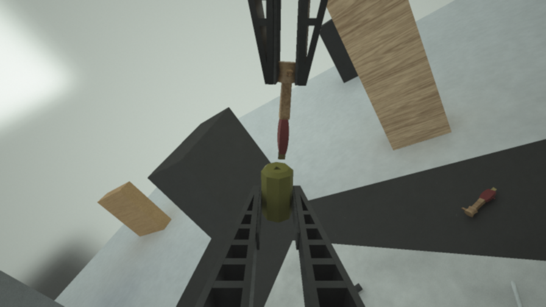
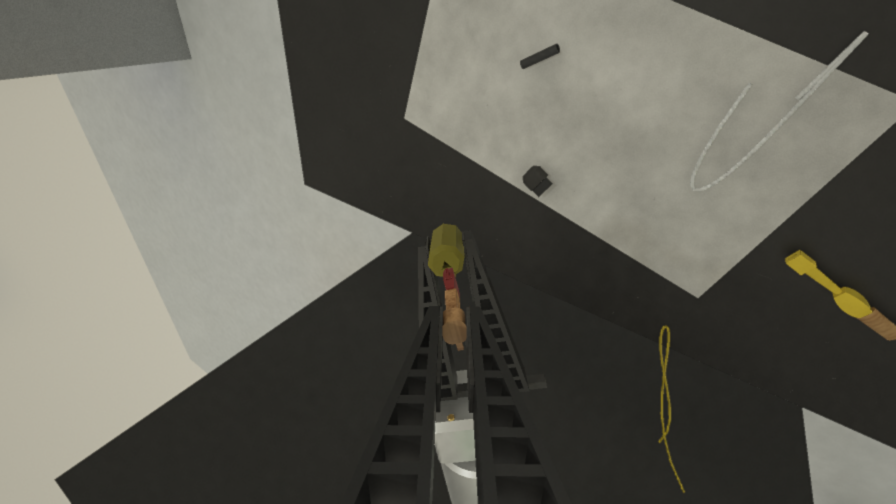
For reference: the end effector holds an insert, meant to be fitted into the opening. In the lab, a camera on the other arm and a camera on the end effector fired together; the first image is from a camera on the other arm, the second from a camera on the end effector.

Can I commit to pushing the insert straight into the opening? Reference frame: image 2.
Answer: No. Swing the insert's tail end 3° left, pivoting on its tip. Move the insert 0.25 cm left. Then guide it straight in.
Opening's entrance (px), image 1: (277, 168)
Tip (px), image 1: (281, 158)
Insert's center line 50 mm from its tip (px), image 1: (287, 72)
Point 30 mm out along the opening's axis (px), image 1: (277, 121)
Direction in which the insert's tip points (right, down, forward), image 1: [-0.05, 0.91, 0.41]
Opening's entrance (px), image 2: (446, 265)
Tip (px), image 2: (450, 271)
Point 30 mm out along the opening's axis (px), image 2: (444, 293)
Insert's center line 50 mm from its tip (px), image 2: (454, 325)
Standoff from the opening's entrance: 0.69 cm
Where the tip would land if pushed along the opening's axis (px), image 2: (450, 265)
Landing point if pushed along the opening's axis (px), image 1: (281, 168)
